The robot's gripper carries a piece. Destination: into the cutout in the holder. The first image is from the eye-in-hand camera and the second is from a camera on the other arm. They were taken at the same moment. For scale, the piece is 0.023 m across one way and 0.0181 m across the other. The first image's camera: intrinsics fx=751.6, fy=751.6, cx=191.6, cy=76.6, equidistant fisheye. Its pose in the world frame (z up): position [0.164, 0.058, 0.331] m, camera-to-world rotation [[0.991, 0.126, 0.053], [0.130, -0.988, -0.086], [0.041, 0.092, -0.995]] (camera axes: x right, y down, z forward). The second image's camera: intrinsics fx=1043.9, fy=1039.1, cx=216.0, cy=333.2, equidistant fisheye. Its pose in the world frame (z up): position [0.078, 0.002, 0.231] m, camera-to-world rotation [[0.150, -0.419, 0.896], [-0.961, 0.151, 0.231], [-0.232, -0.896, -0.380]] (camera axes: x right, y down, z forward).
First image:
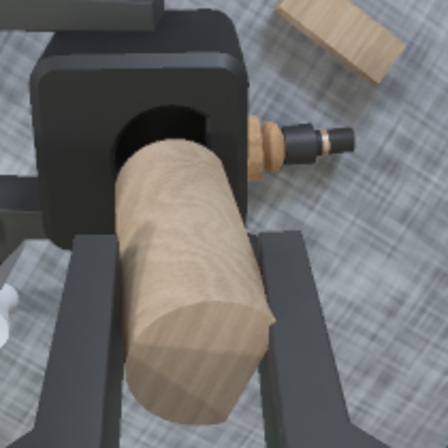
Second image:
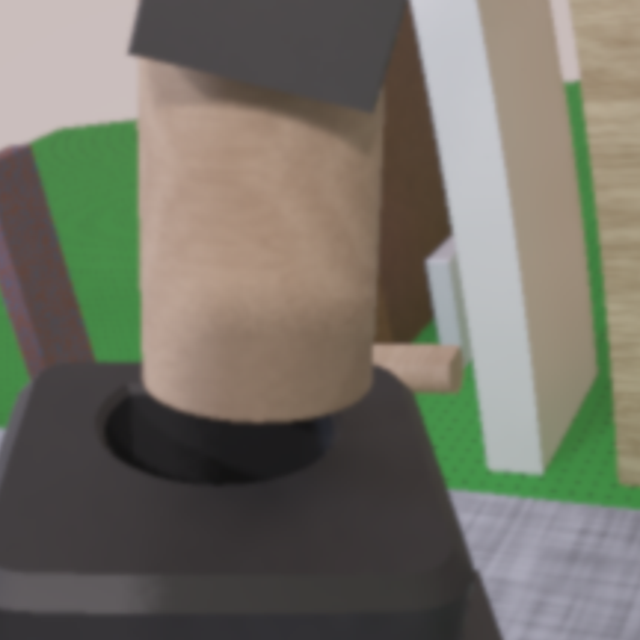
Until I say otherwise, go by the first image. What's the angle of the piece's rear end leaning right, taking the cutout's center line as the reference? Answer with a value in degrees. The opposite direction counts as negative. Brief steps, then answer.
Leading end at (172, 192)
50 mm back along its center line: (205, 353)
If it were straight, that would be at (169, 354)
The difference has a component of 36.1 px right
At about 7.12 px/mm, that's 36.1 / 7.12 = 5.1 mm
Its rear end leans asin(5.1 / 50) = 6° that way, so its leading end points left
=> 6
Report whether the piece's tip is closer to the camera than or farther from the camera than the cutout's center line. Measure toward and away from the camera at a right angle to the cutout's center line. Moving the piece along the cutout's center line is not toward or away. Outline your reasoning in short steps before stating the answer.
The first image: leading end at (172, 192), cutout at (172, 163)
The second image: leading end at (257, 375), cutout at (218, 418)
Let g be the gap along the axis, d the offset away from the first image's camera, and s the offset to the right in the first image
s ≈ 0.1 mm
In the first image it looks 5.7 mm out along the axis: 0.43 g + 0.9 d = 5.7
In the second image it looks 4.4 mm out along the axis: 0.87 g - 0.02 d + 0.49 s = 4.4
Solving: g = 5.1 mm, d = 3.9 mm
=> farther
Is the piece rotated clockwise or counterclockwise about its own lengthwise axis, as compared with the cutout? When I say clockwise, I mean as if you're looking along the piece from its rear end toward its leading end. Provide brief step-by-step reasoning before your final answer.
Across its leading end, its midline runs from (130, 179) to (214, 205)
Matched to the cutout, that would run from (127, 195) to (217, 189)
So it's rolled about 23° clockwise
=> clockwise
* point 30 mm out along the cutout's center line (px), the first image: (171, 240)
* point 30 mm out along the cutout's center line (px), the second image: (219, 133)
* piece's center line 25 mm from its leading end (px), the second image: (260, 128)
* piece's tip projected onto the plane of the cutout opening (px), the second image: (256, 418)
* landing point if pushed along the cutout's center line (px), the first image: (173, 181)
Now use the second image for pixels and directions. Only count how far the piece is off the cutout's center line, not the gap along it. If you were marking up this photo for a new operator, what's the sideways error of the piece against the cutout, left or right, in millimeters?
Right, 3.9 mm
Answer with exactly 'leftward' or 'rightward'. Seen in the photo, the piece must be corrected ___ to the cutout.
leftward
